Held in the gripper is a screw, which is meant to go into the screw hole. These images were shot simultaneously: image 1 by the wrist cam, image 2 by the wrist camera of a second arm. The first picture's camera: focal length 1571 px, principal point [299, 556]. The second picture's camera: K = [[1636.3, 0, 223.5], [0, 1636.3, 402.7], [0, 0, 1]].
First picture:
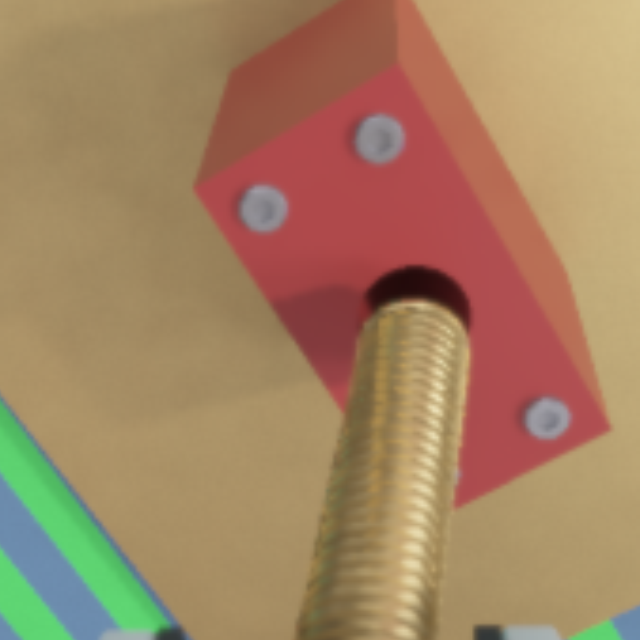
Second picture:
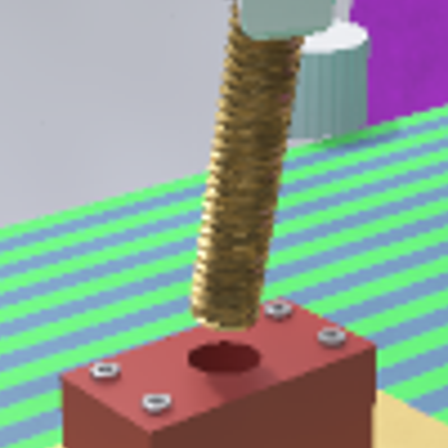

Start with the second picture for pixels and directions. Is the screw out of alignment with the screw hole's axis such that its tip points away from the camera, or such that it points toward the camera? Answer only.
away
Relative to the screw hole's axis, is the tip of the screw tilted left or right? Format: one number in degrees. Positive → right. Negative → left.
-8.0
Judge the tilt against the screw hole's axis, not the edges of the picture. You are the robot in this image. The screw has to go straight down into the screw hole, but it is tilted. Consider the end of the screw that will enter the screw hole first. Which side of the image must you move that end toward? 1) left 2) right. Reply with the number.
2
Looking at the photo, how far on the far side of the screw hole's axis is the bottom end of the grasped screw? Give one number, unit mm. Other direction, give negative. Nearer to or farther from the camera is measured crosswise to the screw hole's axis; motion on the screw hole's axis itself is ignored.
-0.1
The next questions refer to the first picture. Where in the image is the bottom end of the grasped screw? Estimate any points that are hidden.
[414, 347]
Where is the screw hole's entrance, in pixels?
[414, 319]
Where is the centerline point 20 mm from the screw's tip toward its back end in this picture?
[396, 455]
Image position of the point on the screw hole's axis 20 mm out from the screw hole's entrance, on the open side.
[418, 397]
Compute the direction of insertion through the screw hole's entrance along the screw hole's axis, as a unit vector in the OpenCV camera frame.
[0.04, -0.51, 0.86]
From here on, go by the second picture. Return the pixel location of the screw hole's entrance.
[224, 357]
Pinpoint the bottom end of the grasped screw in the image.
[223, 315]
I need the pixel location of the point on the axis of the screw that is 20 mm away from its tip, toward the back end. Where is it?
[240, 206]
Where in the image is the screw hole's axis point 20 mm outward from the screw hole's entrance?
[223, 247]
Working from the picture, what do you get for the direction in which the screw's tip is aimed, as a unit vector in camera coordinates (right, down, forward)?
[-0.13, 0.83, 0.54]
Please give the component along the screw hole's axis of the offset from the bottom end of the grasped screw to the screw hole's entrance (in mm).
7.9
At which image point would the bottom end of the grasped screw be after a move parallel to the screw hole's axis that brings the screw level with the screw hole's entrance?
[223, 358]
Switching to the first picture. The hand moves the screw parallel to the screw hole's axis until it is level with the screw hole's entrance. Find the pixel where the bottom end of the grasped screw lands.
[413, 318]
